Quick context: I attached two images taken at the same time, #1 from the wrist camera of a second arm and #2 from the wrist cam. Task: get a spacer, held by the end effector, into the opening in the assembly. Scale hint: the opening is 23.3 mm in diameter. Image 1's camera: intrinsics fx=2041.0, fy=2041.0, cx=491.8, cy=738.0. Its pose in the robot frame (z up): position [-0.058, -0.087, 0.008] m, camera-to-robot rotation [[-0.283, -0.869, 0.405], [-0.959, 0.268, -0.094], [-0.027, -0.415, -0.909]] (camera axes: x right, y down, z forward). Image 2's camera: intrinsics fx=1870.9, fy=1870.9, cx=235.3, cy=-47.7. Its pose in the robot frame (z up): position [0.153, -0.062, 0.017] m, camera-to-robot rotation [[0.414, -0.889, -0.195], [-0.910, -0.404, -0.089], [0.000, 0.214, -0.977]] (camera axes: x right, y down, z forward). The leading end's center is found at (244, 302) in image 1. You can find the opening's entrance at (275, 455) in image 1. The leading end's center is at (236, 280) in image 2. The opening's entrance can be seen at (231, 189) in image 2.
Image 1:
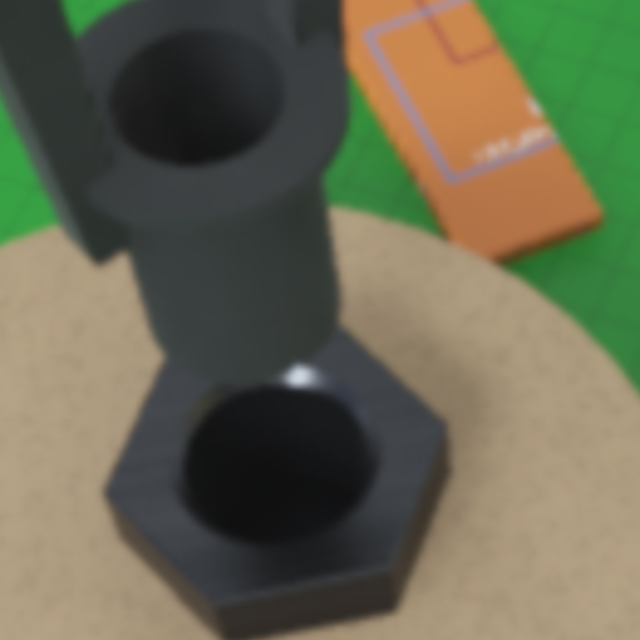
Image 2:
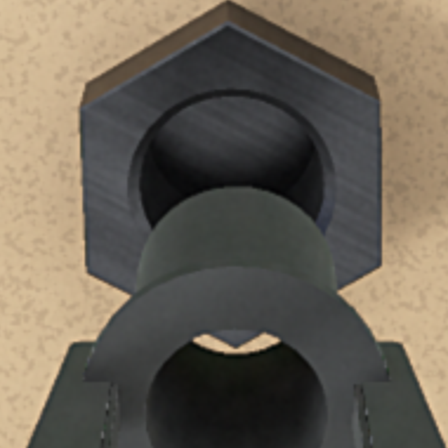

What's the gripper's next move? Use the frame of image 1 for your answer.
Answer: It's lined up and straight, so slide it straight in.
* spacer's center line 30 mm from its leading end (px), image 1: (200, 112)
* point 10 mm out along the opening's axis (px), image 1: (264, 409)
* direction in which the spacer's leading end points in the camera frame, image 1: [0.03, 0.41, 0.91]
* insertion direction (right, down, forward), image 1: [0.03, 0.41, 0.91]
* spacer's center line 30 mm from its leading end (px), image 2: (236, 404)
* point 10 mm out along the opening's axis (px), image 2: (231, 217)
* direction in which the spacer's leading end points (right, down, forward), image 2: [0.00, -0.21, 0.98]
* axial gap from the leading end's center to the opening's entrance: 30.0 mm
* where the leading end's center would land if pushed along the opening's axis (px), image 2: (236, 188)
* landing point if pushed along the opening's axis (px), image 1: (277, 451)

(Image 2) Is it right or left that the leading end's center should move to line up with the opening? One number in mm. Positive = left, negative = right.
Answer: 0.6

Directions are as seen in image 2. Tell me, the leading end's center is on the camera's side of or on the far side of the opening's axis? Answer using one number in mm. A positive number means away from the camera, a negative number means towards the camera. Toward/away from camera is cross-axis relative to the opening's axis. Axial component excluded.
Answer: -0.2
